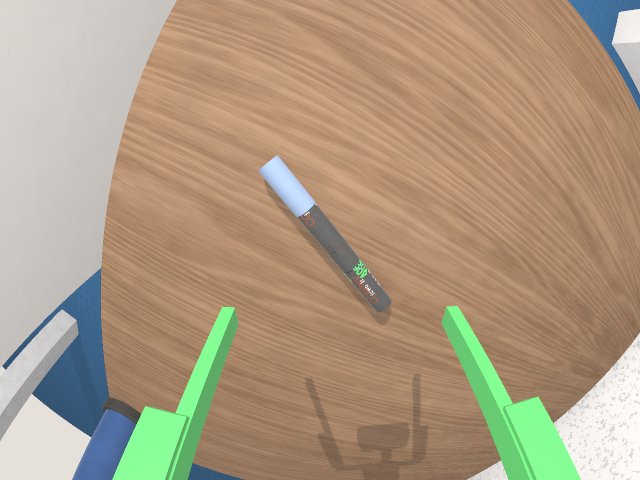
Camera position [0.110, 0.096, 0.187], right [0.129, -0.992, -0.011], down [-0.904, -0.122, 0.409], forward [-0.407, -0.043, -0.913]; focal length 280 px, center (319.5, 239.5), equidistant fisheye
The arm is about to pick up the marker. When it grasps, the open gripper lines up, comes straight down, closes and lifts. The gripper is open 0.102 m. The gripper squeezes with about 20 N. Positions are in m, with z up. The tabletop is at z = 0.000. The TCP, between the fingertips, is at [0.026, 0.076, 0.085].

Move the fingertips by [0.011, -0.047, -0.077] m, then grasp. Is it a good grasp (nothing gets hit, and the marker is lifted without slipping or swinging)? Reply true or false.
false

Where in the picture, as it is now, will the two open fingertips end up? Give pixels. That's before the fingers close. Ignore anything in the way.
[332, 241] and [464, 241]

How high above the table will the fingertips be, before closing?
0.008 m
